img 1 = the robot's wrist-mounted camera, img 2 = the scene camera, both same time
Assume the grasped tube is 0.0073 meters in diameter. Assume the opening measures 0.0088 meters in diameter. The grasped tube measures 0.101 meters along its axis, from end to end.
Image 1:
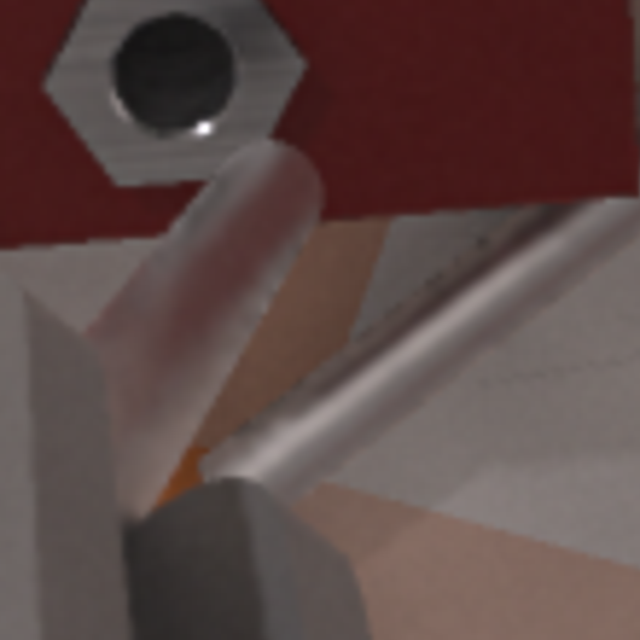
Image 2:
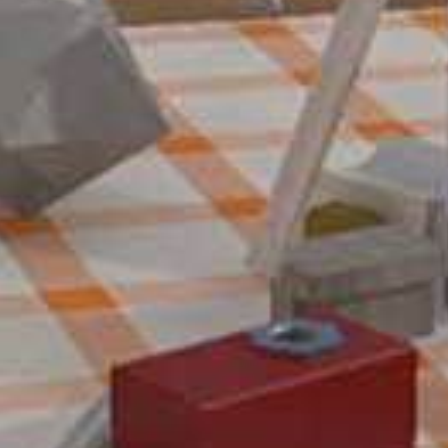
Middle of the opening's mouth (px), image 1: (175, 76)
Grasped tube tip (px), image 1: (269, 195)
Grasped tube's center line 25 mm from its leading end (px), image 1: (226, 255)
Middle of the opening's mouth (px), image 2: (296, 334)
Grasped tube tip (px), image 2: (263, 268)
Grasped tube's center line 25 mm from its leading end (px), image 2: (307, 151)
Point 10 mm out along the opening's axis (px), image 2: (296, 283)
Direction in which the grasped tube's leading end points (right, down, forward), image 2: [-0.35, 0.80, 0.49]
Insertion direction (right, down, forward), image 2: [-0.03, 0.91, 0.41]
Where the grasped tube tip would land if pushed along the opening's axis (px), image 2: (262, 335)
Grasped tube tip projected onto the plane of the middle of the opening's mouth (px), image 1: (252, 113)
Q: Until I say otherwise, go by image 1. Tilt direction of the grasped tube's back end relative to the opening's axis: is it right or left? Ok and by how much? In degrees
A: 8 deg left
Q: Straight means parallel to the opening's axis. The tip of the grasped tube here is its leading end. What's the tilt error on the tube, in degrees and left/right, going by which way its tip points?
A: 8° right
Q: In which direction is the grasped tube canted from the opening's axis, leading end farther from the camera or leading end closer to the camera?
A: Farther
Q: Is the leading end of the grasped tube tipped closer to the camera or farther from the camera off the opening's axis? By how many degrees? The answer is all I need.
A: 19 deg farther
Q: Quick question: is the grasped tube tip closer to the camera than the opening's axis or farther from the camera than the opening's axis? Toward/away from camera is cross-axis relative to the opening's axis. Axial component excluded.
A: Farther
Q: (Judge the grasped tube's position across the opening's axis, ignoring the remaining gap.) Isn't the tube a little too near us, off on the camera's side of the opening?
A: No
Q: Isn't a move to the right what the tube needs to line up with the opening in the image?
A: No
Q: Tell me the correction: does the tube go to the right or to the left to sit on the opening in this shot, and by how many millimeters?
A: To the left, 5.0 millimeters
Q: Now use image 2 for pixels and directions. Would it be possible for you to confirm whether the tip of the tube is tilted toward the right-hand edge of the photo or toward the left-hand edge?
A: It is tilted toward the left-hand edge.
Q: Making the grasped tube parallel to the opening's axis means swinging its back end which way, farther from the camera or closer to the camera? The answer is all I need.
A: Farther
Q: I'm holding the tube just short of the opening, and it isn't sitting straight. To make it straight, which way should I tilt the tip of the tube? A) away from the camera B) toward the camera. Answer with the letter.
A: B
